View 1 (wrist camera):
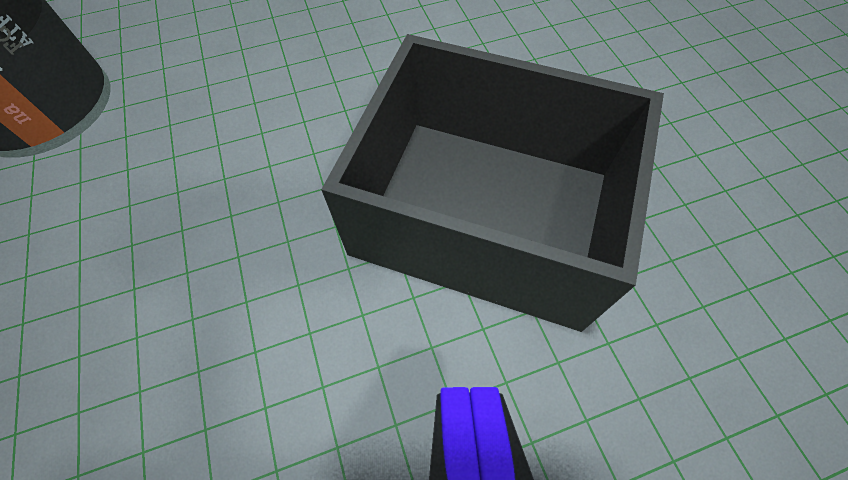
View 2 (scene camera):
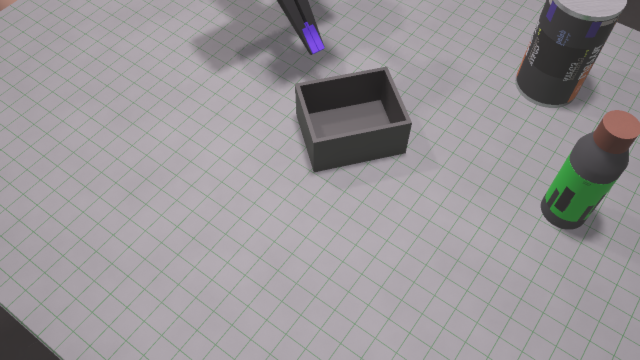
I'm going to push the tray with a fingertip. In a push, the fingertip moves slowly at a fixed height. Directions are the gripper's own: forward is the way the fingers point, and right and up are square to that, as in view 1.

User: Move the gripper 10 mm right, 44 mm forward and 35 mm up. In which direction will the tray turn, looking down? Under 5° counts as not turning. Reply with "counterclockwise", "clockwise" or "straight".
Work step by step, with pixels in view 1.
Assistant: The push goes from [468, 398] to [490, 209].
In view 1, it goes mostly up.
The center of mass is at [491, 188]. Projected to the push's height, it's at [500, 149].
The push's line passes through the center of mass.
Pushing up, through the center of mass, slides it with almost no turn.
Answer: straight
